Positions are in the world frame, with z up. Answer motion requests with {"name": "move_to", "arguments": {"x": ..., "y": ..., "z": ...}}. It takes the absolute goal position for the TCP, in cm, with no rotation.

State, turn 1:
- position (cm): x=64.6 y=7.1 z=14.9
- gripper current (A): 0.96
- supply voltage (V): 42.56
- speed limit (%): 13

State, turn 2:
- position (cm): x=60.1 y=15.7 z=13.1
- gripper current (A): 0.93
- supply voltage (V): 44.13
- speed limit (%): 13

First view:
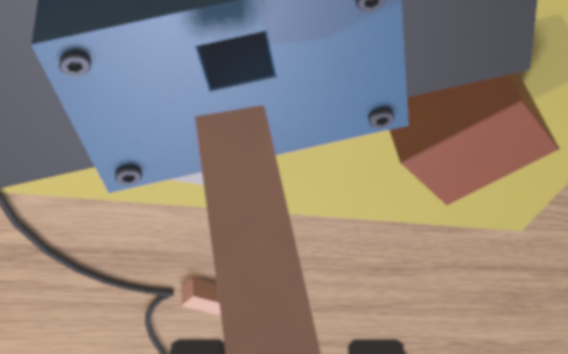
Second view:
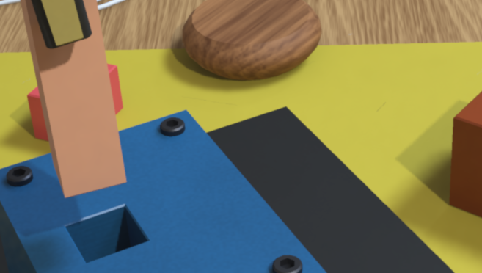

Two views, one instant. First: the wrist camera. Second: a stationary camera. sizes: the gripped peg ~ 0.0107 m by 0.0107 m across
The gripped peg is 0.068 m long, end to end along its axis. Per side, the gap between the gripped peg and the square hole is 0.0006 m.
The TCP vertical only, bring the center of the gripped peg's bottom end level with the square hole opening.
{"name": "move_to", "arguments": {"x": 60.1, "y": 15.7, "z": 11.6}}
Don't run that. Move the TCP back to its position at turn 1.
{"name": "move_to", "arguments": {"x": 64.6, "y": 7.1, "z": 14.9}}
